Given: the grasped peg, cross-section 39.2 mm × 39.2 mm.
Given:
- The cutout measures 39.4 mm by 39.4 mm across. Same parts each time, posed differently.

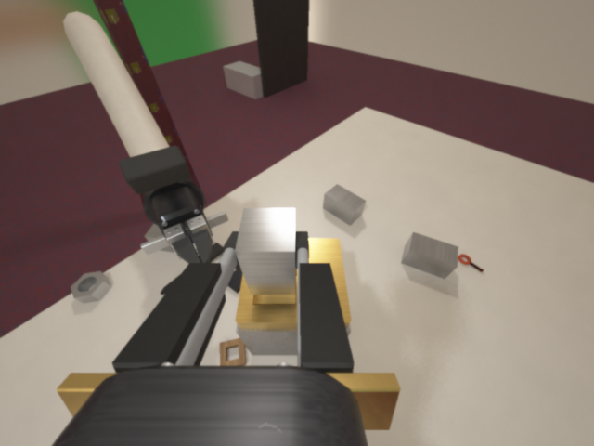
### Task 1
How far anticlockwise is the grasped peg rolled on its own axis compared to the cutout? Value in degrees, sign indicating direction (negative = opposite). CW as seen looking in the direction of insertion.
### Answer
0
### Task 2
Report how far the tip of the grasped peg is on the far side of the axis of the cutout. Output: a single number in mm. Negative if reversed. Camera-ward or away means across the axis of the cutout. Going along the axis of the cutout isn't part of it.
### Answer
0
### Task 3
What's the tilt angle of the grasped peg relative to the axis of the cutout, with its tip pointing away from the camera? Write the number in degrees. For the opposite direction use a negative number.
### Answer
0
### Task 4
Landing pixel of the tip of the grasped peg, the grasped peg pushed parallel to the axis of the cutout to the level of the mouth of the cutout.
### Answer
[275, 283]

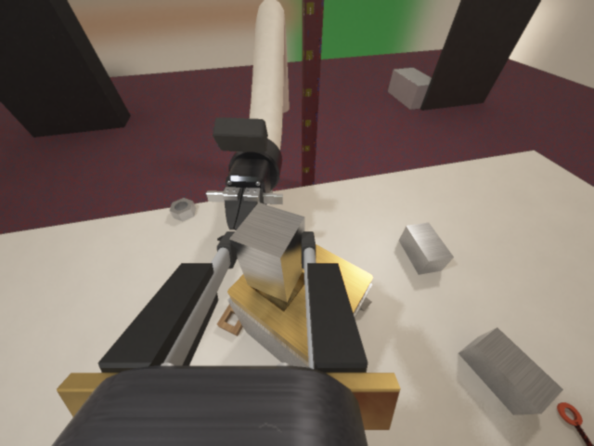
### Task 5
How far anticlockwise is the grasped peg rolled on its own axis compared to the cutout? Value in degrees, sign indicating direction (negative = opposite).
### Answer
11
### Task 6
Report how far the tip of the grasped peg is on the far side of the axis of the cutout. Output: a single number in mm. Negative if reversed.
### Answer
2
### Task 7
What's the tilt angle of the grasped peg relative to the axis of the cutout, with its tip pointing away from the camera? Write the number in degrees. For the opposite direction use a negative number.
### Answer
-1
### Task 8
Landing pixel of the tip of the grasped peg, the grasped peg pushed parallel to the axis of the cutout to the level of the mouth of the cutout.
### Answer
[278, 280]

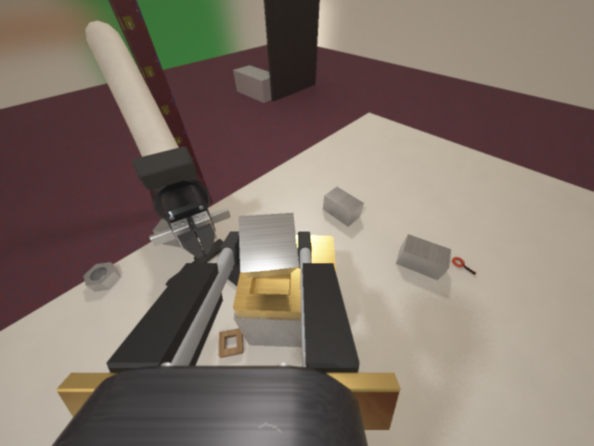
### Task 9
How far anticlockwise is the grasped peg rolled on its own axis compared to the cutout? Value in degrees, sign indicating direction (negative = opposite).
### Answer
9
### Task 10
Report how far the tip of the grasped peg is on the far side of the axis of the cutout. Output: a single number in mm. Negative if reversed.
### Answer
4
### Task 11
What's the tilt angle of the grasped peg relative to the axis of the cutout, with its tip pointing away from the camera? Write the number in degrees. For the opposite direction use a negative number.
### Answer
26
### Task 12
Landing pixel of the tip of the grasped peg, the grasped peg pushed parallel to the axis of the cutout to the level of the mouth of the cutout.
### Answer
[271, 272]

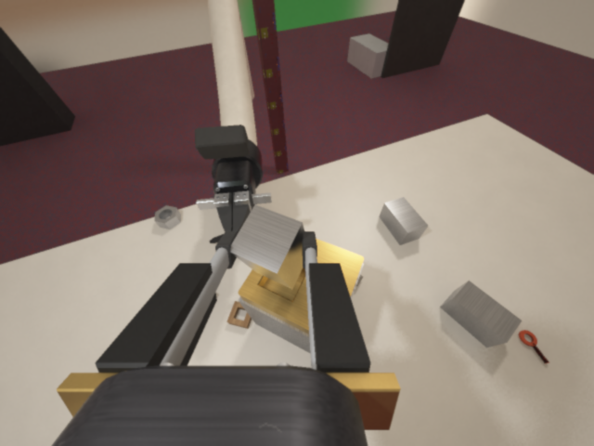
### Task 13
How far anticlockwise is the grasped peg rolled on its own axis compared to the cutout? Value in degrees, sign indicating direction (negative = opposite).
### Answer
0
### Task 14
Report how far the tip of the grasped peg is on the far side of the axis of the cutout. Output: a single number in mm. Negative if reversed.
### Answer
2
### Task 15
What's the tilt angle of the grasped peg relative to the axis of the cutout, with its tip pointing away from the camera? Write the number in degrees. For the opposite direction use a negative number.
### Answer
10
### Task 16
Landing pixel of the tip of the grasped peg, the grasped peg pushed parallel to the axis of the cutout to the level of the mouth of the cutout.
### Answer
[285, 273]

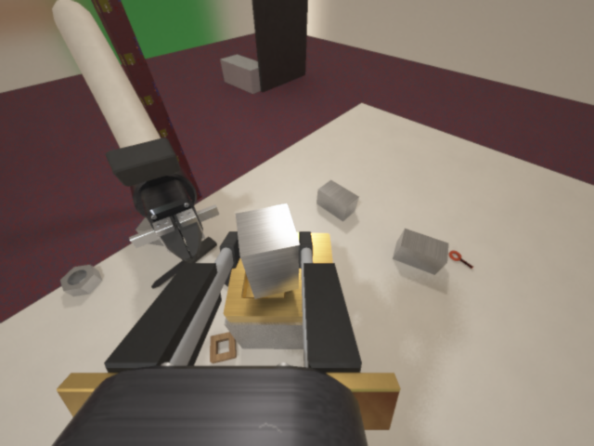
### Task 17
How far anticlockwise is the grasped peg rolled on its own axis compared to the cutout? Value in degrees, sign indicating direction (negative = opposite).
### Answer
14
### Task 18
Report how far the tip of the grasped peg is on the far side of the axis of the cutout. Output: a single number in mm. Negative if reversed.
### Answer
-7
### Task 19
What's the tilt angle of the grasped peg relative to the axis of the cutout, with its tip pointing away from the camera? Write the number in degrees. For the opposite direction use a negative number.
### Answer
-1
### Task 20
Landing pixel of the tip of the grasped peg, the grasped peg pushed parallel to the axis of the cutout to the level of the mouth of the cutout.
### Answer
[274, 282]

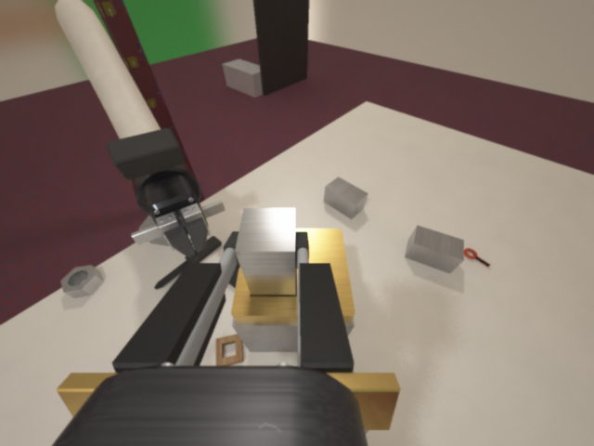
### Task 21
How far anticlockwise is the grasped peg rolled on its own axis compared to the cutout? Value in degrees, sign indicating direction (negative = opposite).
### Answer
0
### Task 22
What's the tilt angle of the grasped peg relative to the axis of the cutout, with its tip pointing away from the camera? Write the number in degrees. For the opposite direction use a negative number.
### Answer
0
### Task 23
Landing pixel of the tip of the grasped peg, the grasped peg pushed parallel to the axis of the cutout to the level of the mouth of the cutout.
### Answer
[274, 275]

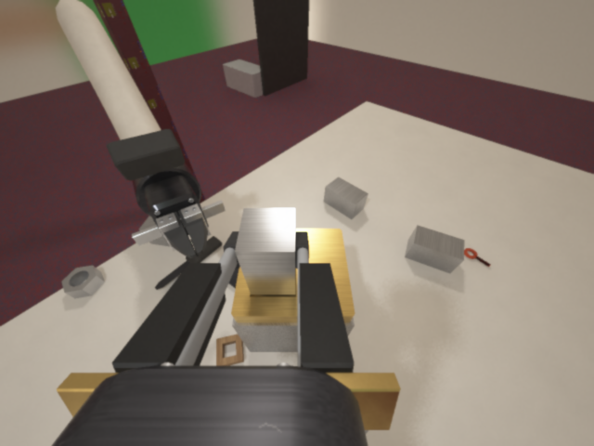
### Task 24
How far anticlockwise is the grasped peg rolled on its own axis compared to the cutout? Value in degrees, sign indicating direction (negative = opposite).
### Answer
0
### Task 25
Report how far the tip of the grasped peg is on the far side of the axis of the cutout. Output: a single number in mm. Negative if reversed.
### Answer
0
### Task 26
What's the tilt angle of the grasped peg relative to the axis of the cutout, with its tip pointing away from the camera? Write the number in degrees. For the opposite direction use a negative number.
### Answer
0
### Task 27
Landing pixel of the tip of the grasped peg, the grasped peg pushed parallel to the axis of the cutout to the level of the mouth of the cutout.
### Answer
[274, 275]

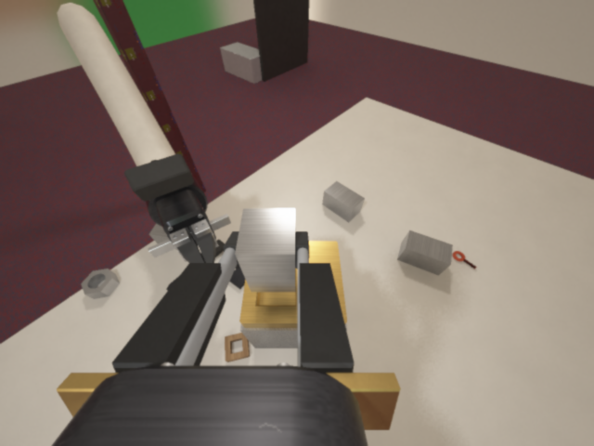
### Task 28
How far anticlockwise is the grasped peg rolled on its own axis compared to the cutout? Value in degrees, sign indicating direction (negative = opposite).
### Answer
0
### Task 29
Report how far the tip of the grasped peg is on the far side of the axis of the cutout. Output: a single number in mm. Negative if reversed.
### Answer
0
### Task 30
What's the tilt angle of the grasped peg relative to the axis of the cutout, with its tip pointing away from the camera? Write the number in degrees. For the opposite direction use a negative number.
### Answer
0
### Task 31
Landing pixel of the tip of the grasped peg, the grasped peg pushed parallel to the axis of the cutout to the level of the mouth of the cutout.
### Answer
[277, 286]
